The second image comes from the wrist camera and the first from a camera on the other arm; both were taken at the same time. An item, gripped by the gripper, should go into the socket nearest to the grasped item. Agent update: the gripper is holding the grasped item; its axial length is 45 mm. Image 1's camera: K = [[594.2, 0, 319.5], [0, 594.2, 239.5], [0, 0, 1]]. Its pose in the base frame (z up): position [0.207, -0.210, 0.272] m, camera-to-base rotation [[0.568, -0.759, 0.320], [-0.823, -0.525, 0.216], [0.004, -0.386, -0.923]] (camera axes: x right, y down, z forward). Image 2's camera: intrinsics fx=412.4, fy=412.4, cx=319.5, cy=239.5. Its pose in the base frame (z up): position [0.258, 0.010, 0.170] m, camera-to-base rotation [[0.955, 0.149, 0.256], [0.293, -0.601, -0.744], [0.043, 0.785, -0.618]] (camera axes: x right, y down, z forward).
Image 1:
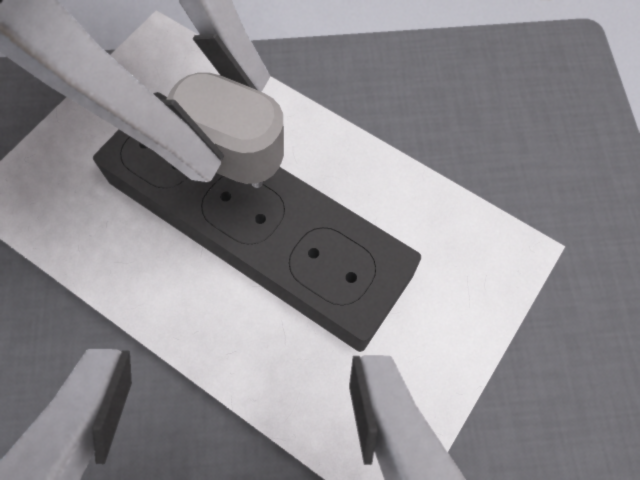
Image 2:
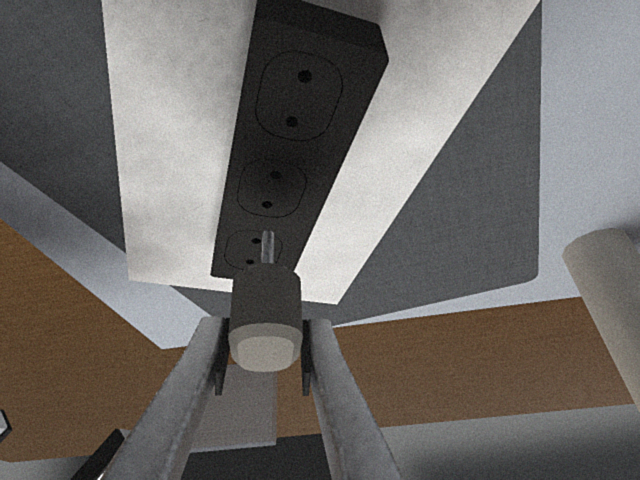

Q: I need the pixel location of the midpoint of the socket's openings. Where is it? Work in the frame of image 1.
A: (242, 207)

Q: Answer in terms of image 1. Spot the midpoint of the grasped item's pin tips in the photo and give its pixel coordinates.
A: (235, 174)

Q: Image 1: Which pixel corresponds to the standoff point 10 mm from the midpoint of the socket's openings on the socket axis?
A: (240, 197)

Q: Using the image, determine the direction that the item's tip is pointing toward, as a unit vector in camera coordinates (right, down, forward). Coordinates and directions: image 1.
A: [-0.05, 0.38, 0.92]

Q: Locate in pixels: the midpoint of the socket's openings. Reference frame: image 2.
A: (271, 190)

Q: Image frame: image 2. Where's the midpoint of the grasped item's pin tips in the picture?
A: (267, 246)

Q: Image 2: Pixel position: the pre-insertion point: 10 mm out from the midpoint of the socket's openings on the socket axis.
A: (270, 207)

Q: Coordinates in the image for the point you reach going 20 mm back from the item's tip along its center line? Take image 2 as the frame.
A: (267, 291)

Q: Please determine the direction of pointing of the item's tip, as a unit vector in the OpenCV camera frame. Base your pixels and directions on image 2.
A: [-0.06, -0.81, 0.58]

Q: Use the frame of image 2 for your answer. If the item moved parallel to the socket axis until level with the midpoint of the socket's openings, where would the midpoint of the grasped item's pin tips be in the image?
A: (270, 191)

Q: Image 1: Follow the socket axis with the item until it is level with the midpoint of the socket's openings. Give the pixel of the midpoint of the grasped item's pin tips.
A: (244, 208)

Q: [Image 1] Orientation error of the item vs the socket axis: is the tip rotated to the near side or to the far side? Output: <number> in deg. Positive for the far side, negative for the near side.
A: 1

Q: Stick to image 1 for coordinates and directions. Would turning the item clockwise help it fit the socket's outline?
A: Yes.

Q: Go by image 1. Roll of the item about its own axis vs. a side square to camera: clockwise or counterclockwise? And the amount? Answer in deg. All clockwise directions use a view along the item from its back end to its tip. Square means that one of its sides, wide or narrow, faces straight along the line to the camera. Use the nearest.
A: 35° clockwise

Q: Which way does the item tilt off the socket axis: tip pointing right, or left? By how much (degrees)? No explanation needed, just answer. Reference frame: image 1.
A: 3° left

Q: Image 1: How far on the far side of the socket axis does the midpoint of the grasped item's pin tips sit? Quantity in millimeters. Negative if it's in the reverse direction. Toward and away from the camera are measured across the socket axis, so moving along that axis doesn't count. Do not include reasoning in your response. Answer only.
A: -0.8

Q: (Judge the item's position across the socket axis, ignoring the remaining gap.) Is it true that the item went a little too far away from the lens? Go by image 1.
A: No

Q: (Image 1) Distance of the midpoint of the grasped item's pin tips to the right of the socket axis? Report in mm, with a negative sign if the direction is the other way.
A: 0.4
